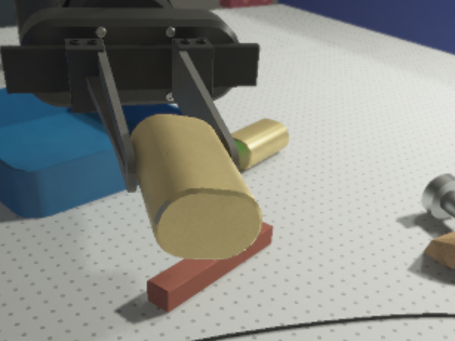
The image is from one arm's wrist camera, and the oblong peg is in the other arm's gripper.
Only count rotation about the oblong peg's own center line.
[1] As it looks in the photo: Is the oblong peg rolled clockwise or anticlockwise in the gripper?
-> clockwise
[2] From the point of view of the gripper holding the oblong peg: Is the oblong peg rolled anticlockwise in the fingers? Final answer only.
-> yes
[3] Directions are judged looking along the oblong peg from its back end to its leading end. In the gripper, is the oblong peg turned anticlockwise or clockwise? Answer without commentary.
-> anticlockwise
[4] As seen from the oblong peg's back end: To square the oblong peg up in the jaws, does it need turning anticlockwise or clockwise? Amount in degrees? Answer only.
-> 10 degrees clockwise
